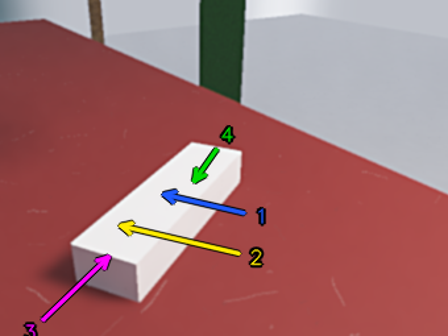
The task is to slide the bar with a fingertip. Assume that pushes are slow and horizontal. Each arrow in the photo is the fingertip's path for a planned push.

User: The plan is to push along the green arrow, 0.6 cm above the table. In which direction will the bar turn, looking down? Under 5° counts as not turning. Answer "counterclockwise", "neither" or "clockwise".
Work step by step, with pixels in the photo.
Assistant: The push goes from [216, 149] to [194, 180].
In the photo, it goes mostly down.
The center of mass is at [171, 206]. Projected to the push's height, it's at [171, 214].
The push's line passes through the center of mass.
Pushing down, through the center of mass, slides it with almost no turn.
Answer: neither
